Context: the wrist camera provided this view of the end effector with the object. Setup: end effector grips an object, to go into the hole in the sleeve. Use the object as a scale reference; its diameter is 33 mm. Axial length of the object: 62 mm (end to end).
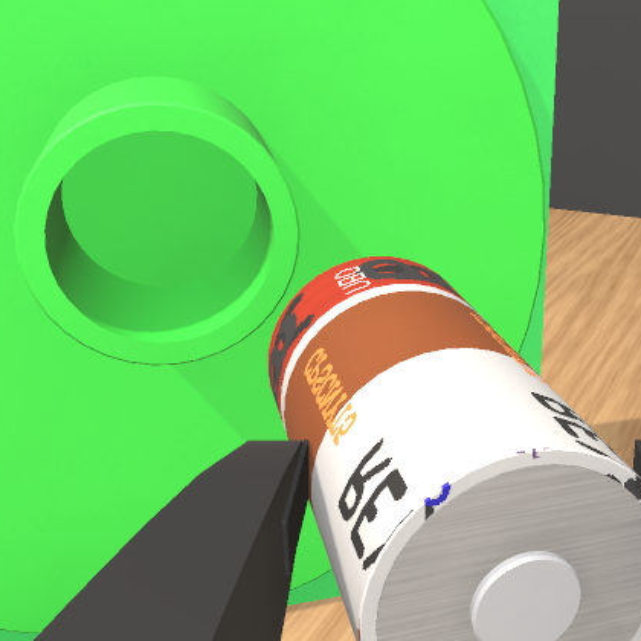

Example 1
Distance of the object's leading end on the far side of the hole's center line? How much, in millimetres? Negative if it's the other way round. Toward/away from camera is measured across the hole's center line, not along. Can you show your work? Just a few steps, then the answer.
Tip at (372, 355), hole at (163, 240)
Gap along the axis ≈ 10.8 mm
Pushed straight in, it lands at (358, 330)
Its miss has a component of 144.3 px away from the camera
Scale that way ≈ 5.86 px/mm
Offset = 144.3 / 5.86 = 24.6 mm
Final answer: 24.6

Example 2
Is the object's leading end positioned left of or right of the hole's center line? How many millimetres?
24.9 mm right

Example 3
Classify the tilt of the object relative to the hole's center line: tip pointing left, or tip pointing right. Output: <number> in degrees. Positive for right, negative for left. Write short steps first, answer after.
Tip at (372, 355)
50 mm back along its center line: (484, 536)
If it were straight, that would be at (471, 538)
The difference has a component of 13.2 px right
At about 9.17 px/mm, that's 13.2 / 9.17 = 1.4 mm
Its back end leans asin(1.4 / 50) = 2° that way, so its tip points left
Final answer: -2

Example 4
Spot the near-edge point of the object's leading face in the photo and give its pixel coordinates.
(345, 261)

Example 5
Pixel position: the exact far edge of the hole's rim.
(198, 336)

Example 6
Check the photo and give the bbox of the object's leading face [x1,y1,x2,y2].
[267, 255, 470, 448]

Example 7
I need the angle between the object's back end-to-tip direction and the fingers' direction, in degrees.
17

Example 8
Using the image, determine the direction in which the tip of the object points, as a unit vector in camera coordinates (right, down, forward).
[-0.30, -0.33, 0.90]

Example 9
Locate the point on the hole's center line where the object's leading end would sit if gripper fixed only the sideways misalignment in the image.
(163, 262)

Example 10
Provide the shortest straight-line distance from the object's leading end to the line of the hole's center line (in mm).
35.0

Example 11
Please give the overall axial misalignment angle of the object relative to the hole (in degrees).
2
